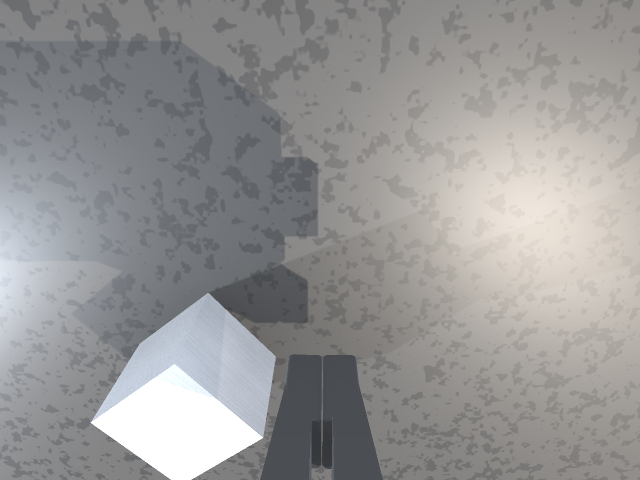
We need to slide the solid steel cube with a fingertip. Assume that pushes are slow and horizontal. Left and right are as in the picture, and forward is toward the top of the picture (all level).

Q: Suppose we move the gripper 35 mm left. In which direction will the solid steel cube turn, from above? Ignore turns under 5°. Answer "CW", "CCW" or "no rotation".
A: CCW
